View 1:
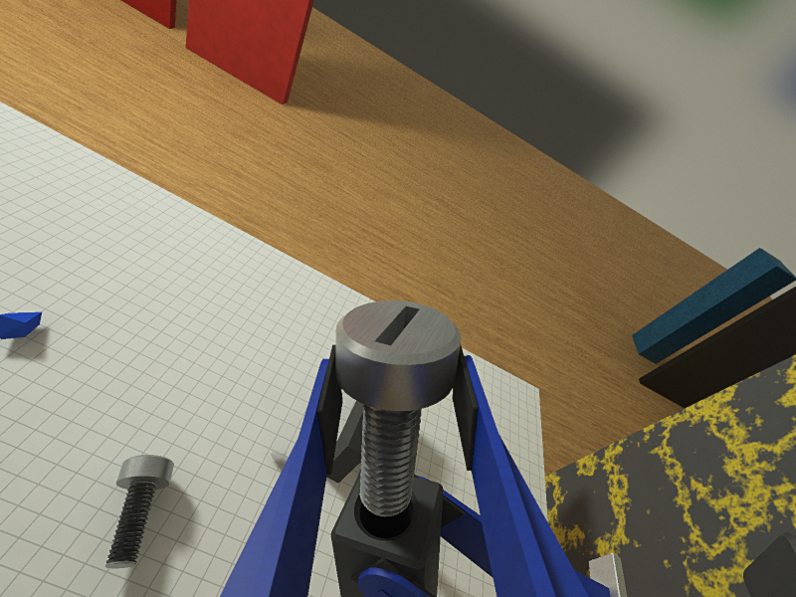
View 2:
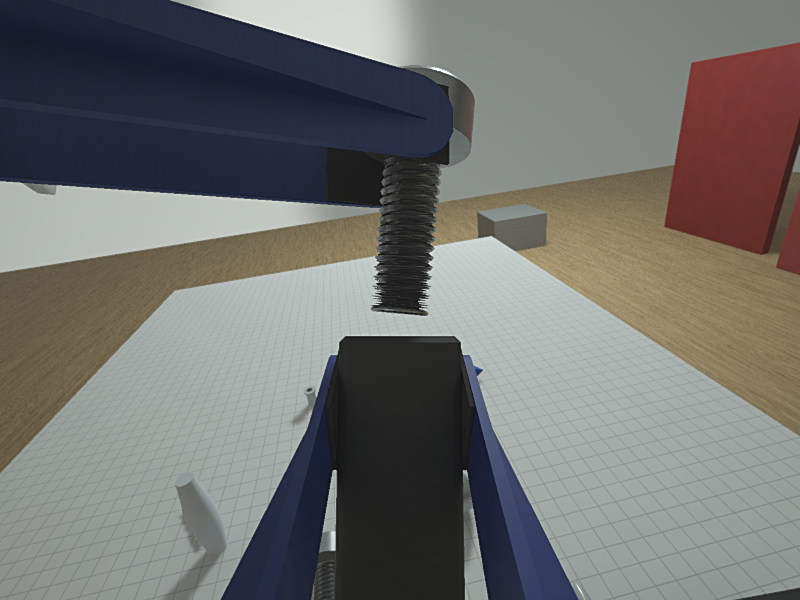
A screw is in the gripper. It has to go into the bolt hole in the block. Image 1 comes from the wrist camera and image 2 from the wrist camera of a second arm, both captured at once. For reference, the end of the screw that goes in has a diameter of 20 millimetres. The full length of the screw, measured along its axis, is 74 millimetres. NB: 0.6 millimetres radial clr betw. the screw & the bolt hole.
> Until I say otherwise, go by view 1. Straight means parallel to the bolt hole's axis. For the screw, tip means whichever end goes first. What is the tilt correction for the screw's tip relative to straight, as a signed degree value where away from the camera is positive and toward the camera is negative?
+3.5°
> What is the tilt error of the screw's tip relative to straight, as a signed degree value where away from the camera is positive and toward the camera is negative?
-3.5°
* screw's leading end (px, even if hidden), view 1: (385, 494)
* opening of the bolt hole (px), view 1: (386, 507)
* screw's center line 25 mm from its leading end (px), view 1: (389, 444)
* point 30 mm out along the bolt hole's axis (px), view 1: (383, 454)
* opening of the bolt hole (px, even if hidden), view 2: (398, 336)
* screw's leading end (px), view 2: (399, 313)
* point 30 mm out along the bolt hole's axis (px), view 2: (398, 247)
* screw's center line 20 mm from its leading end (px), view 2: (404, 253)
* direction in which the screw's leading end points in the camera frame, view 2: [-0.09, 0.99, -0.05]
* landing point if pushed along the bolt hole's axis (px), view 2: (399, 336)
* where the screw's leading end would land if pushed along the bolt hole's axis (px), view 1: (386, 507)
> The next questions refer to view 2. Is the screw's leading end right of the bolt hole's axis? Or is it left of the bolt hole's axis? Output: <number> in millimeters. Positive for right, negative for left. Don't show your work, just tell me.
0.3
